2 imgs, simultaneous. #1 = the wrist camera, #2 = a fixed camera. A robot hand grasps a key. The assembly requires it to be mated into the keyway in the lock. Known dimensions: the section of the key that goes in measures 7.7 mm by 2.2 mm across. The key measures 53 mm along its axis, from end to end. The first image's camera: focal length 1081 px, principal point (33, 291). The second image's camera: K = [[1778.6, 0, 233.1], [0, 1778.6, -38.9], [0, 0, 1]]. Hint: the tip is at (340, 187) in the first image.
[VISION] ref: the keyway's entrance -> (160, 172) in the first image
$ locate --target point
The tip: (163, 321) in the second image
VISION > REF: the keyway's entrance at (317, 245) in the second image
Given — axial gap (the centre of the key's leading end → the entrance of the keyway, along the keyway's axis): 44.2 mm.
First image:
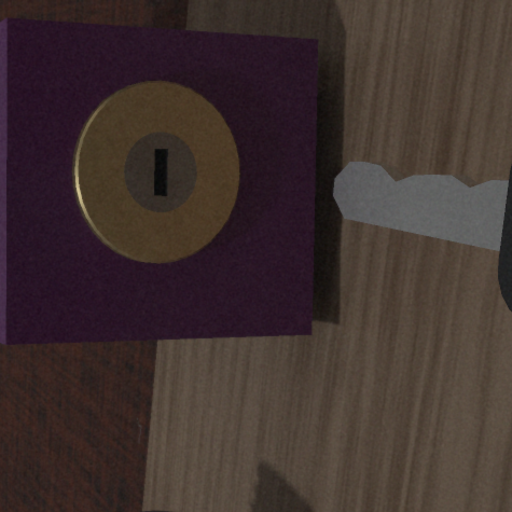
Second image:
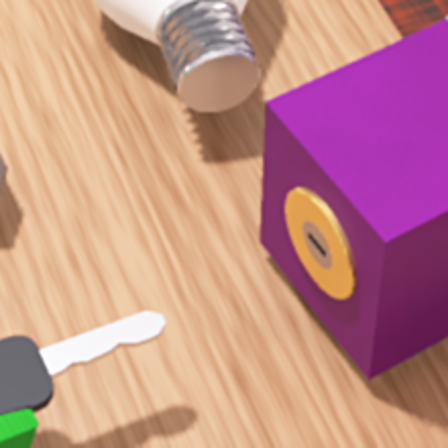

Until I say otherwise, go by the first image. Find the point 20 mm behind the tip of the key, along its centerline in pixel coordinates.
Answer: (441, 203)
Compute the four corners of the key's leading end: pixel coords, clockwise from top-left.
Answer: (334, 178), (348, 178), (346, 195), (333, 195)
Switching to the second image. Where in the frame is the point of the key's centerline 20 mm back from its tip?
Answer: (89, 348)
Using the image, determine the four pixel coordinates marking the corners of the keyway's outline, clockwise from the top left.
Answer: (309, 231), (326, 252), (325, 258), (308, 237)
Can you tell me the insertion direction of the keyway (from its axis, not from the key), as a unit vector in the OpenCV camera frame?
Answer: [0.85, -0.35, 0.40]
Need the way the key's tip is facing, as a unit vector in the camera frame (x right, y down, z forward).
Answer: [0.91, -0.28, 0.31]
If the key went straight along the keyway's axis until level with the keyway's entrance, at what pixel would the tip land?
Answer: (308, 248)
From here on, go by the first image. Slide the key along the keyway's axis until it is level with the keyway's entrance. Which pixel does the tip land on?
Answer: (189, 194)
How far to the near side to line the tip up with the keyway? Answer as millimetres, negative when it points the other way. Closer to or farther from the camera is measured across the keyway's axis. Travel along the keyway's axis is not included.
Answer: 5.2
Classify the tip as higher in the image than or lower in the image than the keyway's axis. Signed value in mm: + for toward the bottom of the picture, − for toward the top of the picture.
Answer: 4.2
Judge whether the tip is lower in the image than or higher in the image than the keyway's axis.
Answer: Lower
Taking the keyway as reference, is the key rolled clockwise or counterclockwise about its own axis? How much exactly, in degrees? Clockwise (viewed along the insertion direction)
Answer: 0°
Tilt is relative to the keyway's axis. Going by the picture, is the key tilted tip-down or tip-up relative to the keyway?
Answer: tip-up
